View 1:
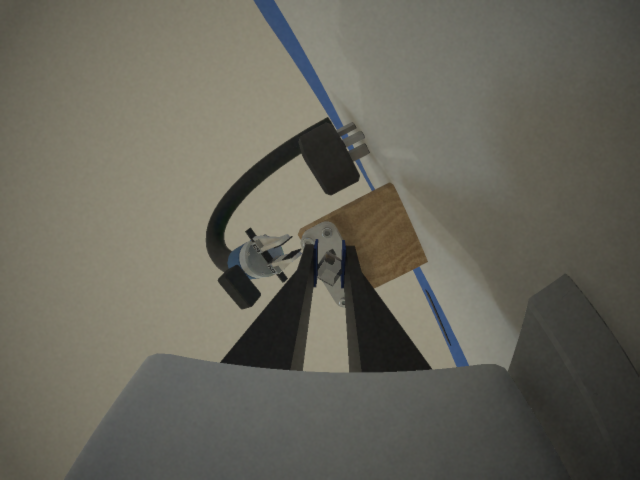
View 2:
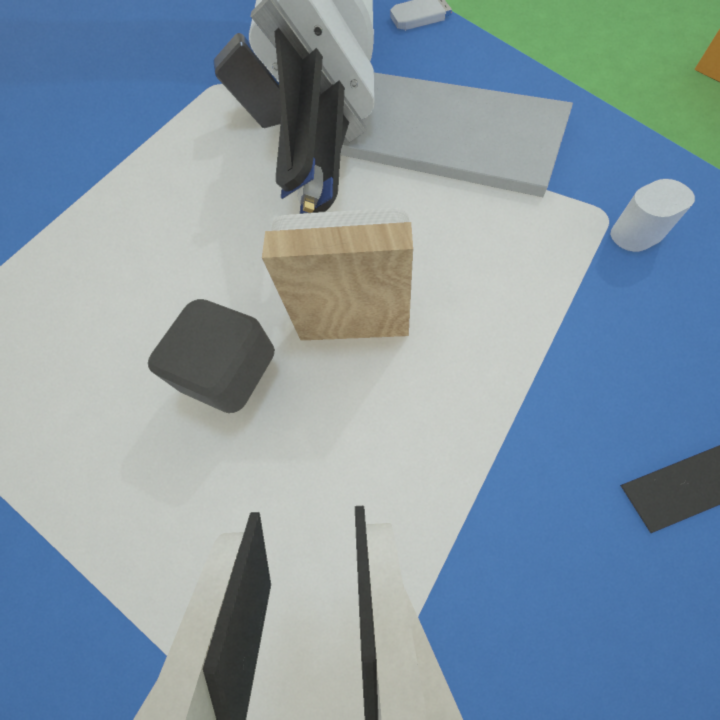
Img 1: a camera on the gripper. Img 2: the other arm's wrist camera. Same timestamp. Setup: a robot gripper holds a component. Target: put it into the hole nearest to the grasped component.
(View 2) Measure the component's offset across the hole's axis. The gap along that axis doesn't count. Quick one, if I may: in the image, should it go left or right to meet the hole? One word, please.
right
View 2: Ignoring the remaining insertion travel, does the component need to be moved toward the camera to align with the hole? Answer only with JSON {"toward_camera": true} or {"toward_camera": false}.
{"toward_camera": true}
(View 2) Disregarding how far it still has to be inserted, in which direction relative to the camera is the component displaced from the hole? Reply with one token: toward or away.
away
